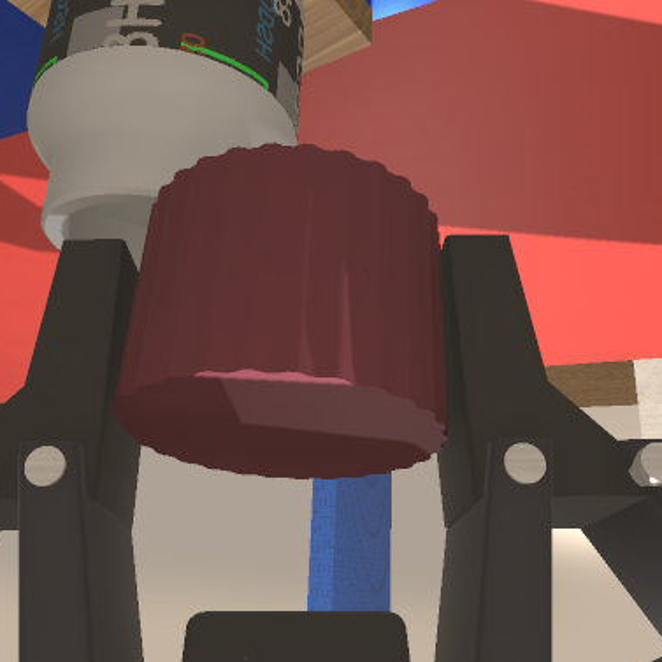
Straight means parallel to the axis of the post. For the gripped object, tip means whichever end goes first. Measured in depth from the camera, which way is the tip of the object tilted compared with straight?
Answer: Away from the camera

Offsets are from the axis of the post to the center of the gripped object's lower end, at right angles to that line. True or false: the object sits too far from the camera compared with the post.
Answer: False

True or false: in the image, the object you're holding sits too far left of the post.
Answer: False

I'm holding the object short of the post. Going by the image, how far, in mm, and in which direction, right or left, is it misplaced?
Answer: 23 mm, right

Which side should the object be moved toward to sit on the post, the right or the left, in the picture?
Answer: left
